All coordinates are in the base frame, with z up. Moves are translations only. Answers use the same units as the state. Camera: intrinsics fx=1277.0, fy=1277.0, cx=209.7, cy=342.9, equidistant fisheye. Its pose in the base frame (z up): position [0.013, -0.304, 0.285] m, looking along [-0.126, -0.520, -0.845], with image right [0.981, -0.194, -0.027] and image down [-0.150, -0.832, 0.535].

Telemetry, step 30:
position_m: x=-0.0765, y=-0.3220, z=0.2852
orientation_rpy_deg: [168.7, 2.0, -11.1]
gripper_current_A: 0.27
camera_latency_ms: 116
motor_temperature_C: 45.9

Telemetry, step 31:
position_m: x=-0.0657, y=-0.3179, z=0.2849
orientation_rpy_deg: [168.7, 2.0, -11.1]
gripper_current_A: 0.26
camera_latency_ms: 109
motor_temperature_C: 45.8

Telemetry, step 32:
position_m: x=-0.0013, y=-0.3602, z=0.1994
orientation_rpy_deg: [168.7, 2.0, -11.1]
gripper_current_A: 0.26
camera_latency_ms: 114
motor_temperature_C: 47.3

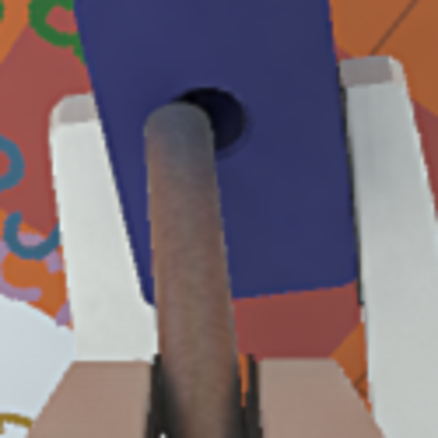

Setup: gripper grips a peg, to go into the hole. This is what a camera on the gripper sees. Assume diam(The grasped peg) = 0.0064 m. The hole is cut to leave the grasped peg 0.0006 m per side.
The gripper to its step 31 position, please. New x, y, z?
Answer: x=-0.0657, y=-0.3179, z=0.2849
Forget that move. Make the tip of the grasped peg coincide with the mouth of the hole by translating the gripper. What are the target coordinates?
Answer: x=0.0016, y=-0.3604, z=0.1988
